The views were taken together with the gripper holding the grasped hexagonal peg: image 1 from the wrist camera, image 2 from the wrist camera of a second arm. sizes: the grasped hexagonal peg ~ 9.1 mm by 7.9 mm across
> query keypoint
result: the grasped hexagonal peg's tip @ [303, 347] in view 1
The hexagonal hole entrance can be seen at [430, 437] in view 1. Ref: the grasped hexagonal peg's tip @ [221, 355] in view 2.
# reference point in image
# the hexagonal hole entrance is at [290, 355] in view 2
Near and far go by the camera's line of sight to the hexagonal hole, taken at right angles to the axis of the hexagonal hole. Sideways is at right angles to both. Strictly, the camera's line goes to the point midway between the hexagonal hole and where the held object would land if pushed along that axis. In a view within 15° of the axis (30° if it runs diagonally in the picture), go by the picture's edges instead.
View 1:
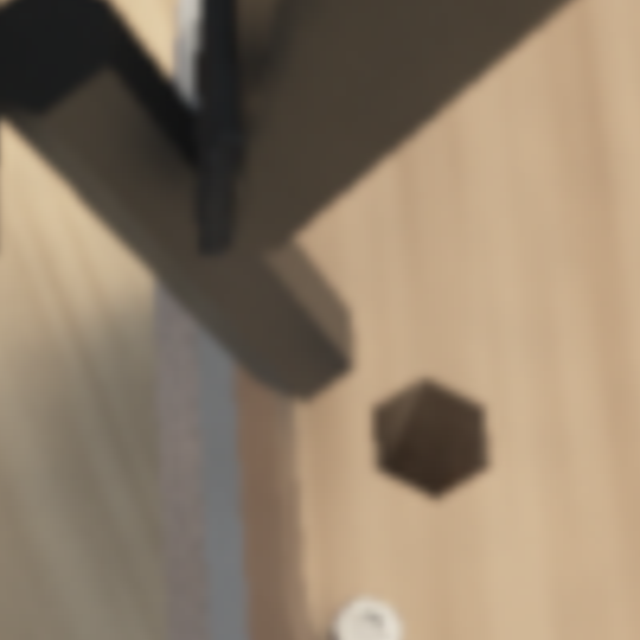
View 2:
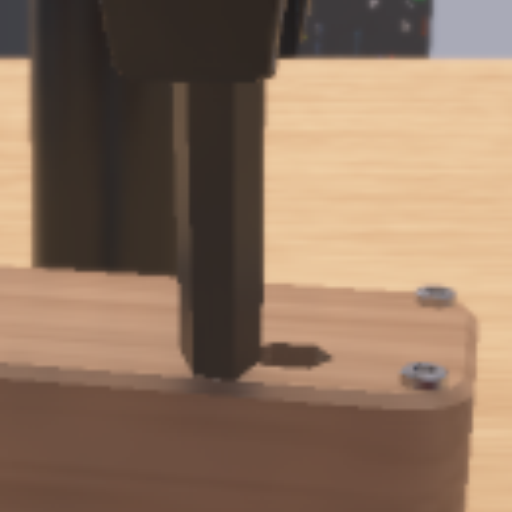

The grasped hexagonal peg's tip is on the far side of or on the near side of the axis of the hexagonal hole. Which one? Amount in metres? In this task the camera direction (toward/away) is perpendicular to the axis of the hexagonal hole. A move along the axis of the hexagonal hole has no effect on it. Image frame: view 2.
near side, 0.009 m

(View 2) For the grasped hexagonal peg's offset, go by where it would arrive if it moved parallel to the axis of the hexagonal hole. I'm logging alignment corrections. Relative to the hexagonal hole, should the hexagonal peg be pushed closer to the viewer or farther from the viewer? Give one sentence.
It should be pushed farther from the viewer.

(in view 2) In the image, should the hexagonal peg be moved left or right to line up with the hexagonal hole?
Right

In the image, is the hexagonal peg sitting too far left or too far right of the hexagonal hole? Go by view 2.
Left

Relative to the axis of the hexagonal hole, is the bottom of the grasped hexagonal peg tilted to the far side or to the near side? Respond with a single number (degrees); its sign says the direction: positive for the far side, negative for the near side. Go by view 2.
22

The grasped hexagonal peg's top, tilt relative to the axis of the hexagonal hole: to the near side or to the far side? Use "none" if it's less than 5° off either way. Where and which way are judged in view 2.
near side

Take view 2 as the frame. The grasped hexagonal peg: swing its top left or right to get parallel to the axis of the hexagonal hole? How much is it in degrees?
right, 1°
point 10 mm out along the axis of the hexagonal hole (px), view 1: [451, 390]
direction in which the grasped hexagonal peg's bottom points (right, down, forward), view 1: [0.37, 0.30, 0.88]
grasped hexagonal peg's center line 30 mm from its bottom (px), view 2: [218, 120]
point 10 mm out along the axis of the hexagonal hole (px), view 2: [293, 271]
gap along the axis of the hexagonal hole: 0.003 m
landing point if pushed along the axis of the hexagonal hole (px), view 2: [220, 377]
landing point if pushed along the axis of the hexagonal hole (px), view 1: [300, 360]
